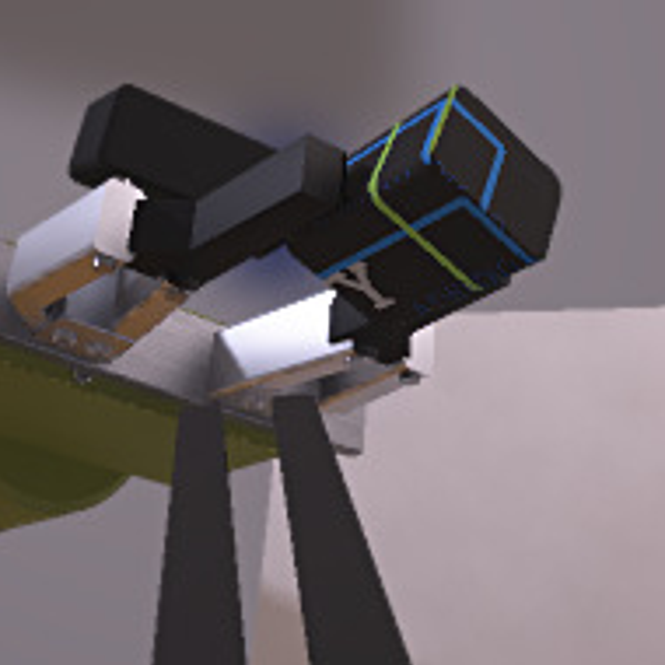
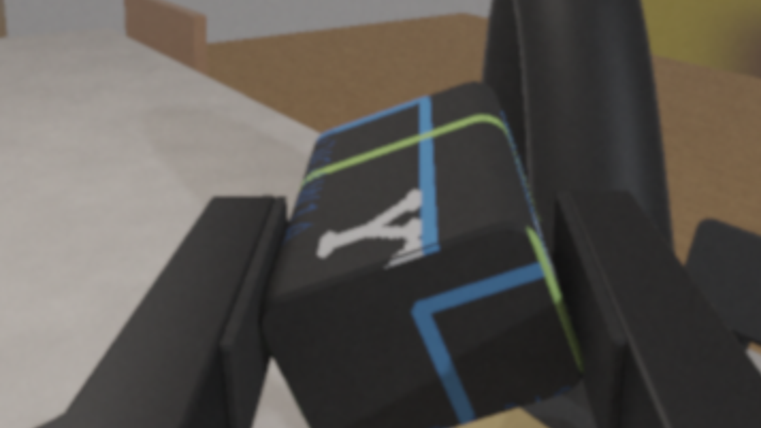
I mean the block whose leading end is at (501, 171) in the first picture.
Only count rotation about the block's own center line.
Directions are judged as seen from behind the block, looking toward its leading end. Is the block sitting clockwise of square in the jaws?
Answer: No
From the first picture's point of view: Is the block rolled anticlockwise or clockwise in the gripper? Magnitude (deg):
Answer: Clockwise, 20°
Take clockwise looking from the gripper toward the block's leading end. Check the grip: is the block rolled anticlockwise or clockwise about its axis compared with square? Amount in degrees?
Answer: Anticlockwise, 20°
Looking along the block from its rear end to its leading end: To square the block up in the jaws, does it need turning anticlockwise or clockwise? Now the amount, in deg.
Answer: Clockwise, 20°
